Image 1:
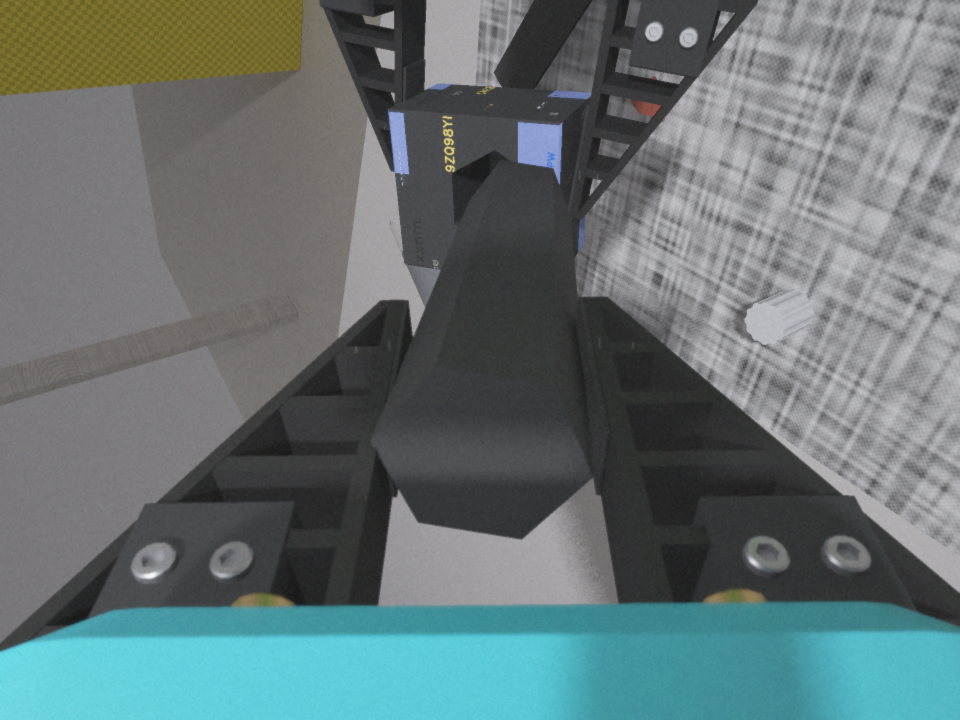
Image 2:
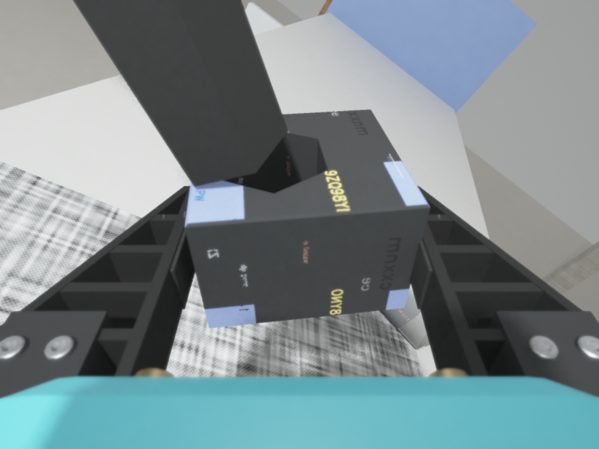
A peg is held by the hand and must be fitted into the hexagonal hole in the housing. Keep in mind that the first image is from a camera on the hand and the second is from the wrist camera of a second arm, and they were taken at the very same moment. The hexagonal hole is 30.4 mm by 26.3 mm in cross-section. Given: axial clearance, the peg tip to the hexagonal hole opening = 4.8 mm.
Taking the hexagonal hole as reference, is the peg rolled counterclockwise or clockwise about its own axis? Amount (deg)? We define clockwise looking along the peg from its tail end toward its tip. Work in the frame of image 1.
counterclockwise, 23°
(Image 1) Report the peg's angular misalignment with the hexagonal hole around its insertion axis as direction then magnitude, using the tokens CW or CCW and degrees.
CCW 23
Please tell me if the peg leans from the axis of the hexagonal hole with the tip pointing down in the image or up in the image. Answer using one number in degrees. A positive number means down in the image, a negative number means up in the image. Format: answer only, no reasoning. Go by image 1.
6
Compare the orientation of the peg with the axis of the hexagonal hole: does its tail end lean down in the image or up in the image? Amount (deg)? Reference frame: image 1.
up, 6°
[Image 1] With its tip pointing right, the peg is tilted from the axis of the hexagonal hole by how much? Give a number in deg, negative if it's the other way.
-16
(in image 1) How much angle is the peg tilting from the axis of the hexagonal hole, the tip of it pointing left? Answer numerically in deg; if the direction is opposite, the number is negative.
16
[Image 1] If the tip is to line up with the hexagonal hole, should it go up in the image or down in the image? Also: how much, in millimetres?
down, 2 mm
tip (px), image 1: (519, 209)
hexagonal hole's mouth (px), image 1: (495, 204)
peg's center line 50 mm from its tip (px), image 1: (509, 277)
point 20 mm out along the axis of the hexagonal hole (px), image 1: (468, 231)
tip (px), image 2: (230, 144)
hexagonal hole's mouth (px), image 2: (269, 157)
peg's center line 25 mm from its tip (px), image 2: (176, 39)
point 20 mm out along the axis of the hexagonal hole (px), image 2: (264, 74)
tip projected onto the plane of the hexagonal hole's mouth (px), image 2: (232, 162)
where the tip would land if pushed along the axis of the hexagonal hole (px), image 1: (525, 202)
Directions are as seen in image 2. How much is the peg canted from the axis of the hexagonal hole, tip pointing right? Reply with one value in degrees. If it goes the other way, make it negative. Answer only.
17
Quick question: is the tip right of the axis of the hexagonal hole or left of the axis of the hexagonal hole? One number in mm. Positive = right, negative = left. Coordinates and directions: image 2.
-9
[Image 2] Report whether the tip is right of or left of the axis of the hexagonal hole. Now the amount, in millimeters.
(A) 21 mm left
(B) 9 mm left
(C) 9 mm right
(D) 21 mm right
B
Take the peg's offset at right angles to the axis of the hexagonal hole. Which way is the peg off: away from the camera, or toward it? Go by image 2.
toward
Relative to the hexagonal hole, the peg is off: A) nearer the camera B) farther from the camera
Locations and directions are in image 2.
A
